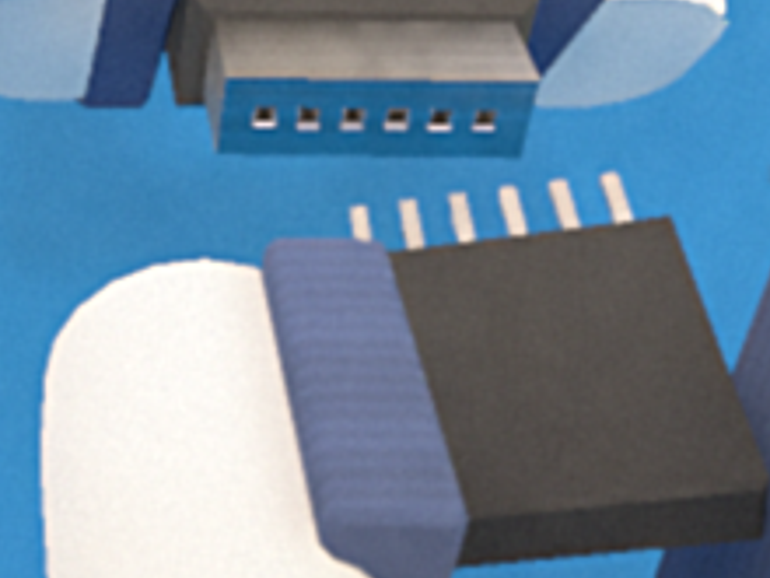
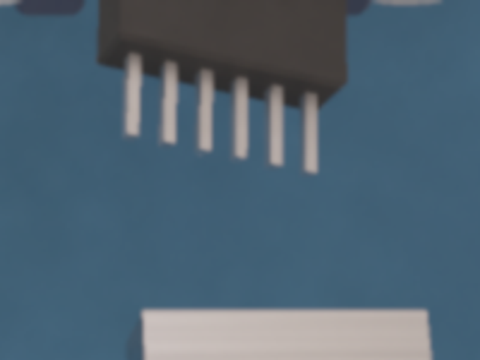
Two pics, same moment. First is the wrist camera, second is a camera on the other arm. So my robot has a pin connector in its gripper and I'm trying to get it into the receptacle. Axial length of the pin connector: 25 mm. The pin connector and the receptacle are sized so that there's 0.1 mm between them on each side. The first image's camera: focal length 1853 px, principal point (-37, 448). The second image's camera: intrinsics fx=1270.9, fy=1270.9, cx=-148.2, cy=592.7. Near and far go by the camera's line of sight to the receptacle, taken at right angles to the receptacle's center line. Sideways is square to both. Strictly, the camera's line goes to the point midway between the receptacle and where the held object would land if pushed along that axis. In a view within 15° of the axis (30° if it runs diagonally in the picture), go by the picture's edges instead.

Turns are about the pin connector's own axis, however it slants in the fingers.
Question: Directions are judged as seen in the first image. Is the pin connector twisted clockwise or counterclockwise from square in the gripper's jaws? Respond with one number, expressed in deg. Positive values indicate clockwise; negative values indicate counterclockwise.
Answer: -13.2

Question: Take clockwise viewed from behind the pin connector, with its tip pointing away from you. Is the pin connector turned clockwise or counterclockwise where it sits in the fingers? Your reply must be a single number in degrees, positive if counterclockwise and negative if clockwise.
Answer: 13.2

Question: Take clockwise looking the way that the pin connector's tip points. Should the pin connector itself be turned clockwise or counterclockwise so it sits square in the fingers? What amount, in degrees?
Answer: Clockwise, 13.2°
